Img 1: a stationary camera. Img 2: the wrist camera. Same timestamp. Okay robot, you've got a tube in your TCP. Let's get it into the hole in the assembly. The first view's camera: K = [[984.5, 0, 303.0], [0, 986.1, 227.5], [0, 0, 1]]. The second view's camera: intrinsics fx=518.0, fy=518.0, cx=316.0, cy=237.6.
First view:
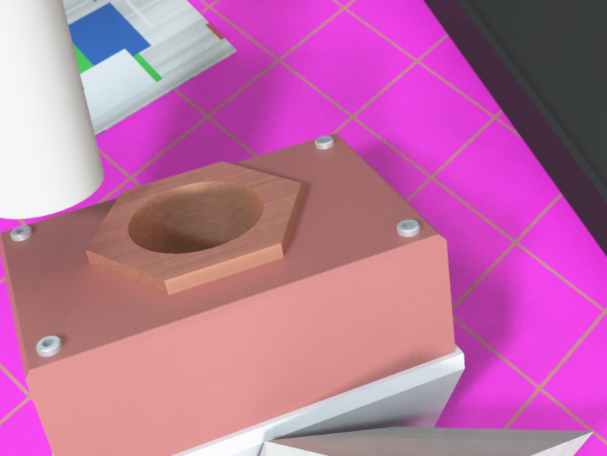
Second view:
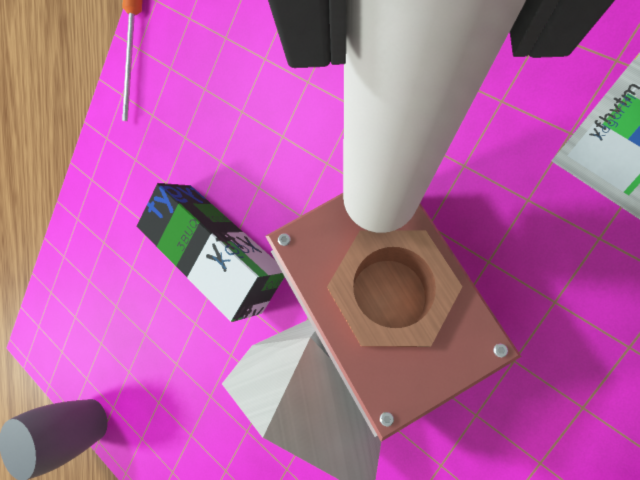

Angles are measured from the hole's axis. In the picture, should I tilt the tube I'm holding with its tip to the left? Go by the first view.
No
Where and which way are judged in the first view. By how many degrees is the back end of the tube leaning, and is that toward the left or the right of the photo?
1.9°, toward the right.
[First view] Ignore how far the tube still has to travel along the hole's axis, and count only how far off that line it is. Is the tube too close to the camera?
No.
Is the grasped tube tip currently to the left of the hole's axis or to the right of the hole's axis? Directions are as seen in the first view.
left
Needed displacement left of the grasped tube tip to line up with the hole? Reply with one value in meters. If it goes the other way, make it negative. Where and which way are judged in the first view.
-0.029
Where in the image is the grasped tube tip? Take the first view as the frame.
(41, 185)
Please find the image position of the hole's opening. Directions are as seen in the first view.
(196, 215)
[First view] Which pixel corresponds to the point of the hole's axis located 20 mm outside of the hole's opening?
(176, 130)
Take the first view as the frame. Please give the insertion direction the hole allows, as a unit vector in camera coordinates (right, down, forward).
[0.14, 0.85, 0.51]
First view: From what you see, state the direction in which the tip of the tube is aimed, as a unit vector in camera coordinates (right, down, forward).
[0.11, 0.85, 0.52]
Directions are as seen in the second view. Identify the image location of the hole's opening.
(394, 286)
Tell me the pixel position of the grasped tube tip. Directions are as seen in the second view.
(380, 196)
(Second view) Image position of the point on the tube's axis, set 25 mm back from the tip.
(386, 172)
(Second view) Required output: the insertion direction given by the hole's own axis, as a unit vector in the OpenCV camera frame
[0.05, 0.25, 0.97]
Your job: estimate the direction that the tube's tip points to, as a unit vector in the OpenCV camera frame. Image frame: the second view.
[0.05, 0.21, 0.98]
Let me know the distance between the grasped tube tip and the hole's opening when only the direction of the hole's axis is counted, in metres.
0.011
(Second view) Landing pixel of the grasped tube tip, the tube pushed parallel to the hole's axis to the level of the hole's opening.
(378, 206)
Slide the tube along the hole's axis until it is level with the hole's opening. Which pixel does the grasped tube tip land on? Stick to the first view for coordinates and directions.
(56, 232)
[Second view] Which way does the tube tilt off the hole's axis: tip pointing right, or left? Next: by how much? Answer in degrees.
0.1 degrees right
